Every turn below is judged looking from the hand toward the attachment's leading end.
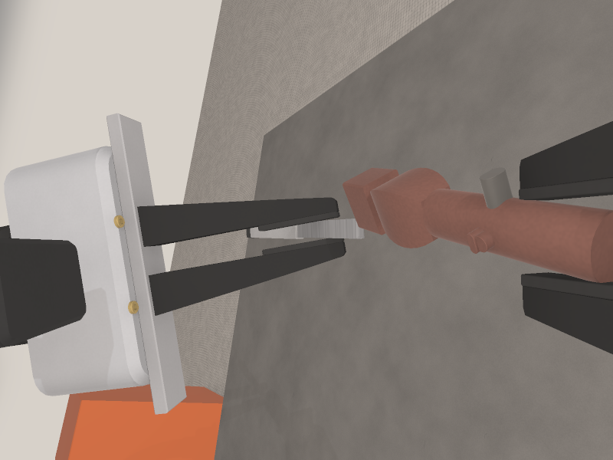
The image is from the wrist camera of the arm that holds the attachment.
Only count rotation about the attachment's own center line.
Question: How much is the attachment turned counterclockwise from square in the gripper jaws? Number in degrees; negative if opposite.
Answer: 26
